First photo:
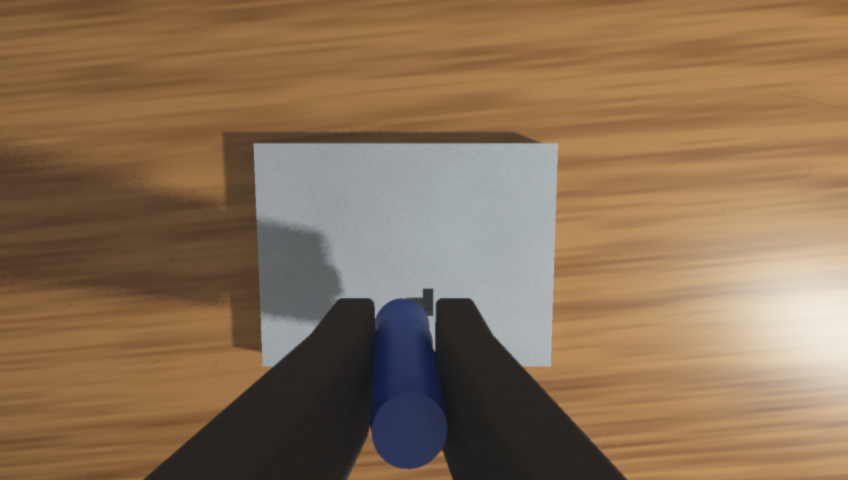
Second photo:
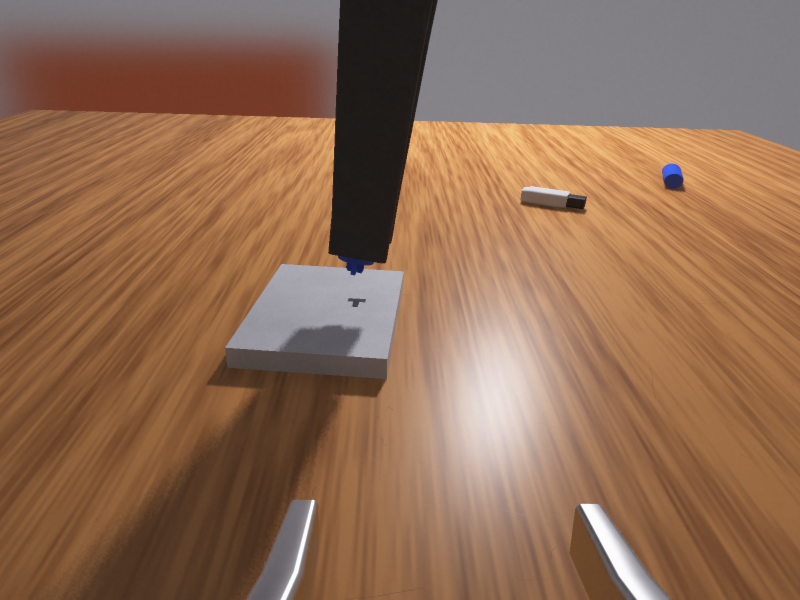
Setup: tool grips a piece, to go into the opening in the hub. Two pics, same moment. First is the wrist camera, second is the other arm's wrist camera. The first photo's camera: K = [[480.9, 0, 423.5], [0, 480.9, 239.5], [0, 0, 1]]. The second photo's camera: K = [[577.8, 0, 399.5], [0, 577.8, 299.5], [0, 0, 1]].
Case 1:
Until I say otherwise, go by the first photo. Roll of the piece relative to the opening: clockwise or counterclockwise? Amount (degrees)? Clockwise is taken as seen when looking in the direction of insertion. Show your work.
Across its tip, its midline runs from x=388, y=318 to x=413, y=317
Matched to the opening, that would run from x=388, y=318 to x=413, y=317
So it's rolled about 0°
Answer: 0 deg
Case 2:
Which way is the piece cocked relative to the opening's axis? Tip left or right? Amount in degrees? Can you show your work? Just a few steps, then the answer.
Tip at x=400, y=318
30 mm back along its center line: x=406, y=389
If it were straight, that would be at x=392, y=366
The difference has a component of 13.4 px right
At about 5.69 px/mm, that's 13.4 / 5.69 = 2.4 mm
Its rear end leans asin(2.4 / 30) = 5° that way, so its tip points left
Answer: 5 deg left
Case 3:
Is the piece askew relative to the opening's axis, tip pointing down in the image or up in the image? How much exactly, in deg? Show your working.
Tip at x=400, y=318
30 mm back along its center line: x=406, y=389
If it were straight, that would be at x=392, y=366
The difference has a component of 24.6 px down in the image
At about 5.46 px/mm, that's 24.6 / 5.46 = 4.5 mm
Its rear end leans asin(4.5 / 30) = 9° that way, so its tip points up in the image
Answer: 9 deg up
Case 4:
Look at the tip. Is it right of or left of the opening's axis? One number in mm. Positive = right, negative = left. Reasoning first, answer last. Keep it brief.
Tip at x=400, y=318, opening at x=418, y=302
Gap along the axis ≈ 15.9 mm
Pushed straight in, it lands at x=403, y=301
Its miss has a component of 15.2 px left
Scale that way ≈ 3.71 px/mm
Offset = 15.2 / 3.71 = 4.1 mm
Answer: -4.1
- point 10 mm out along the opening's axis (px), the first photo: x=418, y=312
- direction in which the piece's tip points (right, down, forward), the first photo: [-0.08, -0.27, 0.96]
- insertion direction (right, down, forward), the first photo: [0.00, -0.12, 0.99]
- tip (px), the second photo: x=353, y=272
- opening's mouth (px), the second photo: x=355, y=302
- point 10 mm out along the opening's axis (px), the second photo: x=355, y=281
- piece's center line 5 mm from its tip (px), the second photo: x=355, y=261
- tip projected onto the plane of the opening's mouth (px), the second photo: x=354, y=306
